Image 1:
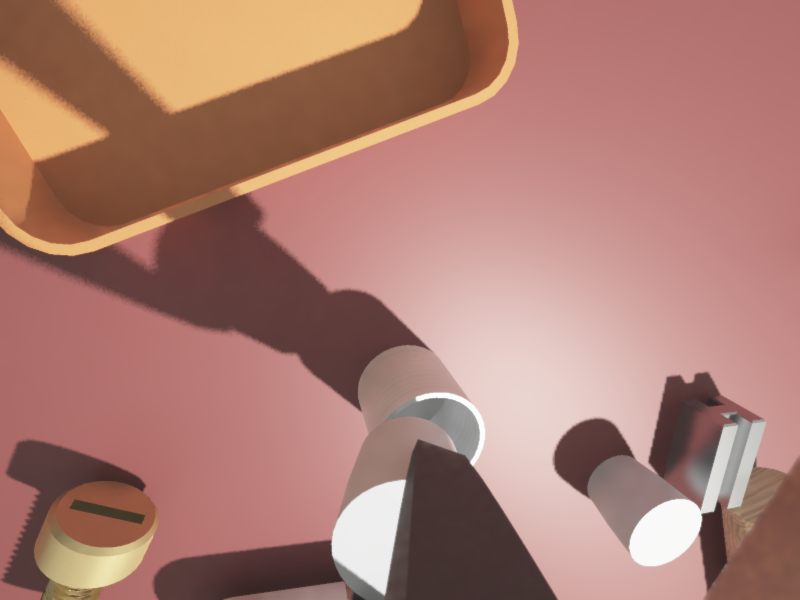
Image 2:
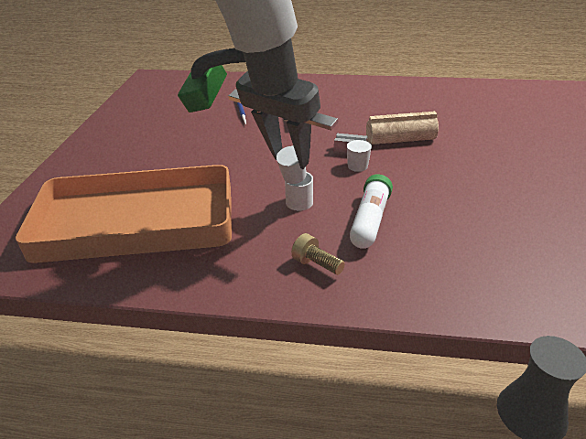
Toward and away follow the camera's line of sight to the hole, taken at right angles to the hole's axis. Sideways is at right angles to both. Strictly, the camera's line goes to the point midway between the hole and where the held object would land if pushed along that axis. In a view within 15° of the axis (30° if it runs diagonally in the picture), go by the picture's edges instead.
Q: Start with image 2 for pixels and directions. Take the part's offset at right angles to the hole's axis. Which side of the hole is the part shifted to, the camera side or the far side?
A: The camera side, 8.7 mm.
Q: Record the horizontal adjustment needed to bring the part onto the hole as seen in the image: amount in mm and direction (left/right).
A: 4.9 mm right
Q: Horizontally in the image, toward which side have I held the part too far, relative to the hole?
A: The left.
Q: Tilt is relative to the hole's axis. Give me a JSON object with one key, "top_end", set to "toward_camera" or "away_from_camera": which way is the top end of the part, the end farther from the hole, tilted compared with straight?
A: {"top_end": "toward_camera"}
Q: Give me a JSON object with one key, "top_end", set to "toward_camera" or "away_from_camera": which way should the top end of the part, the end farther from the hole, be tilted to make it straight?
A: {"top_end": "away_from_camera"}
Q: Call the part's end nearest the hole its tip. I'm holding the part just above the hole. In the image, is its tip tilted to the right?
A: Yes
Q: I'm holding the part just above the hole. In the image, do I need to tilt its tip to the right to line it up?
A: No
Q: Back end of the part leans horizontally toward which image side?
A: Left
